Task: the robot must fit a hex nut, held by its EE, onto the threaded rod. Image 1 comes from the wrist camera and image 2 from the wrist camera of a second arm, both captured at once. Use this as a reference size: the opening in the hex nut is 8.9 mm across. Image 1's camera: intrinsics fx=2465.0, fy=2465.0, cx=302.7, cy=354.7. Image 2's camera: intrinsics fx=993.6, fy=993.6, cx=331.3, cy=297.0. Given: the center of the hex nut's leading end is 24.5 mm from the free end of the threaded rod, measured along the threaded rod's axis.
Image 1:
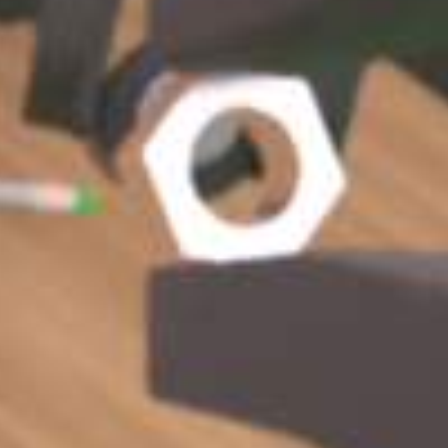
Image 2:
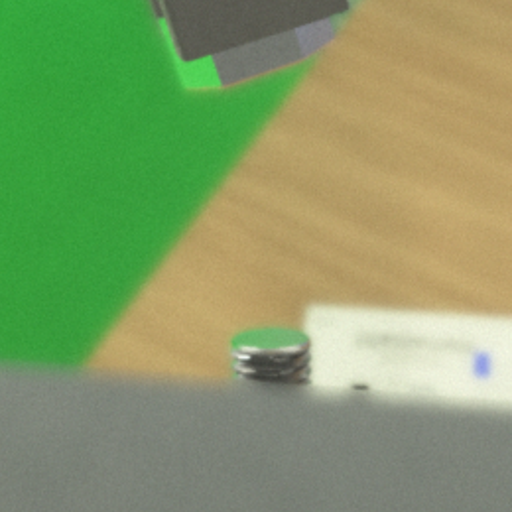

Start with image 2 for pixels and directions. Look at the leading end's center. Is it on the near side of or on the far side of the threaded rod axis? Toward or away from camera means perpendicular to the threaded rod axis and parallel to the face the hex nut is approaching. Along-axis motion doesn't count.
Far side
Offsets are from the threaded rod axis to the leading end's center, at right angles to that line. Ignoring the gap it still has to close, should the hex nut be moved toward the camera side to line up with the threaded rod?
Yes
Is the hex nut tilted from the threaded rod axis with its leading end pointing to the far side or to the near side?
Far side
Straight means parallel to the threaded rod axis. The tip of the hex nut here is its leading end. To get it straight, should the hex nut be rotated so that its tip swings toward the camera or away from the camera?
Toward the camera
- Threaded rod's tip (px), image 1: [191, 116]
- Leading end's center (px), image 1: [208, 174]
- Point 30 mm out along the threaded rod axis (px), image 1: [216, 110]
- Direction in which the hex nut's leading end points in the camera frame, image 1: [-0.41, 0.00, 0.91]
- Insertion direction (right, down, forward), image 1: [-0.10, -0.08, 0.99]
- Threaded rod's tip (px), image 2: [271, 337]
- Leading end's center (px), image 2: [260, 66]
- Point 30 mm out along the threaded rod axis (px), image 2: [265, 1]
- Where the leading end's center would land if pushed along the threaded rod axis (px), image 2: [265, 324]
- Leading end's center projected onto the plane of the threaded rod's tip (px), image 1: [189, 171]
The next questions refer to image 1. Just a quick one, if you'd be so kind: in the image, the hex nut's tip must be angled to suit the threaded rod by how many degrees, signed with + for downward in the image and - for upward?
-4.4°
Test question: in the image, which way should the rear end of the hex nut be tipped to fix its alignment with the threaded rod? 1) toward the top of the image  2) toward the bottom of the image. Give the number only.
2
